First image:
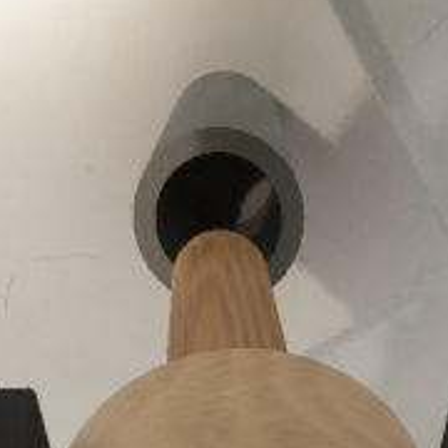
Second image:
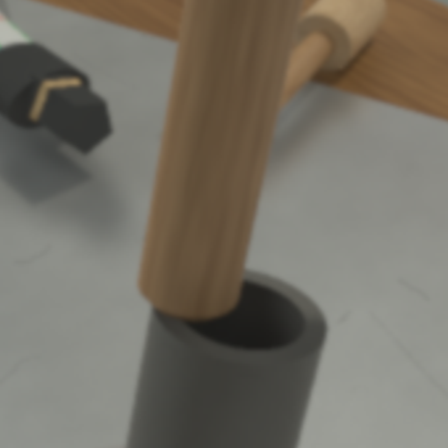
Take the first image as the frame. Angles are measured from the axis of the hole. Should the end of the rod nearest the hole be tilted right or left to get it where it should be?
right
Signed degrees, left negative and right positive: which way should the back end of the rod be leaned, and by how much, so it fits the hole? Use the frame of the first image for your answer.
-2°
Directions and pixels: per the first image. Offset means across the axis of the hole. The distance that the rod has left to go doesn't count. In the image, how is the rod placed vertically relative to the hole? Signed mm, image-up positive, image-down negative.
-5.2 mm
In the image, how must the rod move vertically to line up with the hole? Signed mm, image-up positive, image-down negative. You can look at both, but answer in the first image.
+5.2 mm
